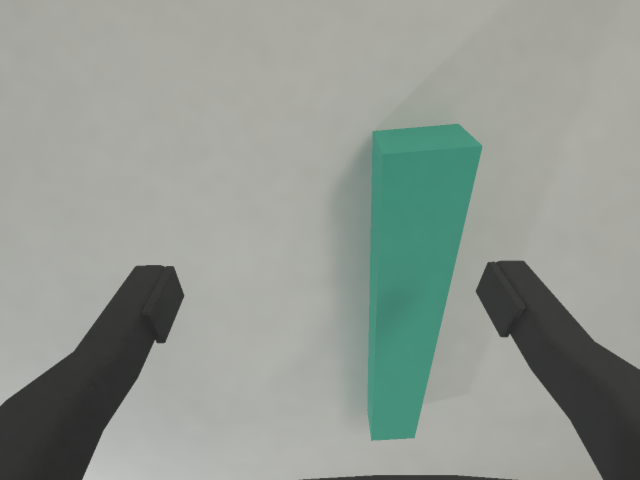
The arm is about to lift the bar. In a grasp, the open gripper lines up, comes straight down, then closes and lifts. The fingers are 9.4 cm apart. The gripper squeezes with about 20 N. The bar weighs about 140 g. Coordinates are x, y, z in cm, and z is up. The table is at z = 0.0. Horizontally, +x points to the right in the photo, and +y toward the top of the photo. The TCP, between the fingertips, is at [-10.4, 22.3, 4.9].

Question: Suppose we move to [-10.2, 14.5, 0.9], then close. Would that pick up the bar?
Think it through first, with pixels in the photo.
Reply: Open fingertips: [241, 330] and [411, 327]
Their height above the table: 0.9 cm
Way in: a finger hits the bar at [420, 339].
Answer: No

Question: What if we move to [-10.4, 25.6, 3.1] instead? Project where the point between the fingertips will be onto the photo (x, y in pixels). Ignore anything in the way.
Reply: [331, 154]

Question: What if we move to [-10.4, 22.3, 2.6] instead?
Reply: [328, 234]

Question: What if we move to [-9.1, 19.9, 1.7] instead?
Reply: [355, 267]

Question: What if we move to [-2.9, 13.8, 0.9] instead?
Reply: [455, 334]
